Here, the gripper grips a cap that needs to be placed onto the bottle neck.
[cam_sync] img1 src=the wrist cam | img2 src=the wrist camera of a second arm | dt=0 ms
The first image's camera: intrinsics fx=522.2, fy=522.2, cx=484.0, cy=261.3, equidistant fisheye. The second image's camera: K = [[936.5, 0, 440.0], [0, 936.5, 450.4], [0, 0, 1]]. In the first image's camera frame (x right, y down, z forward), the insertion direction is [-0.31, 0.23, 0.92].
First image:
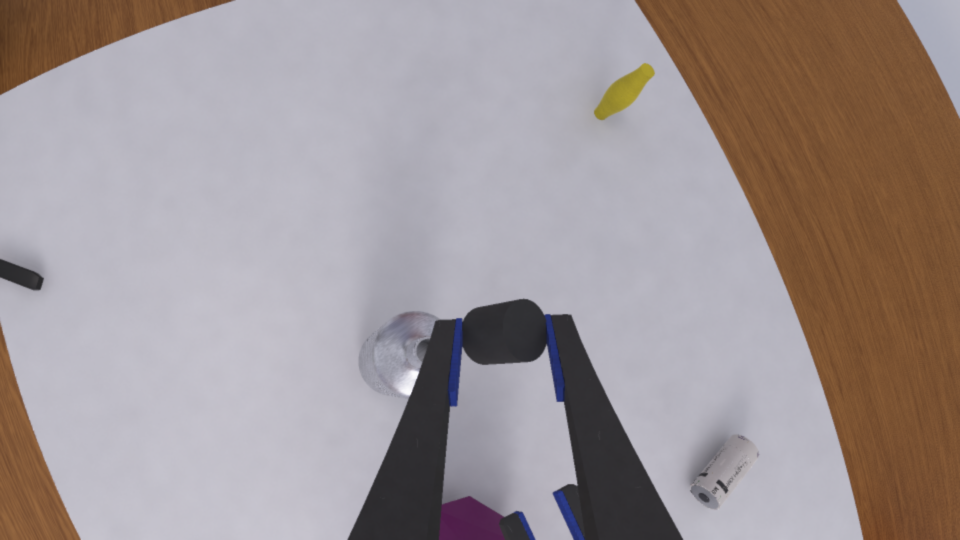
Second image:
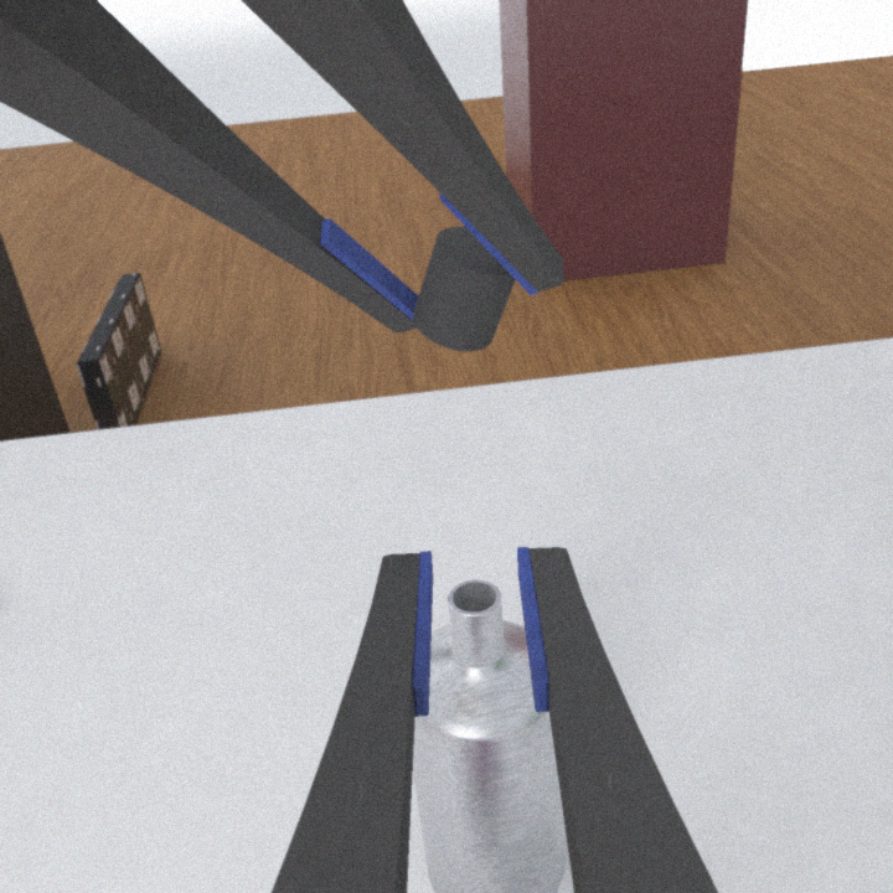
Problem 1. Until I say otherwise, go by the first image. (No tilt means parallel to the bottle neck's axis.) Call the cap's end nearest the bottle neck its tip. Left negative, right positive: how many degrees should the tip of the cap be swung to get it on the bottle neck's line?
21.8°
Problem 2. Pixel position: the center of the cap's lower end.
(483, 335)
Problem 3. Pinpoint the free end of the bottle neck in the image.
(428, 351)
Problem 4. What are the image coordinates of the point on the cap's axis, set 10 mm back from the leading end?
(504, 333)
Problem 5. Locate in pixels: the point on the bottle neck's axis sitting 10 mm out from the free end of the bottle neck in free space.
(433, 349)
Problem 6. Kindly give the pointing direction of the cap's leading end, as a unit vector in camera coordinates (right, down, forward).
[-0.64, 0.19, 0.74]
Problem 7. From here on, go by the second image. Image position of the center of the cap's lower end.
(452, 326)
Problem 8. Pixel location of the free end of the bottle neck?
(474, 597)
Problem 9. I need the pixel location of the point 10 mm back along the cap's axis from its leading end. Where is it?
(466, 288)
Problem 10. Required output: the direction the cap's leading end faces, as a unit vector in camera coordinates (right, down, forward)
[-0.27, 0.73, 0.63]
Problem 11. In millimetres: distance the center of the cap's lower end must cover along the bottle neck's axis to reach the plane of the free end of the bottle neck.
79 mm
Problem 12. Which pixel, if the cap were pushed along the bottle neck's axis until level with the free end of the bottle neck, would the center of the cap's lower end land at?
(474, 597)
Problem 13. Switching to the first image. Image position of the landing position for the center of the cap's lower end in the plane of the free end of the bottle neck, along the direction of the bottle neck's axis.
(429, 351)
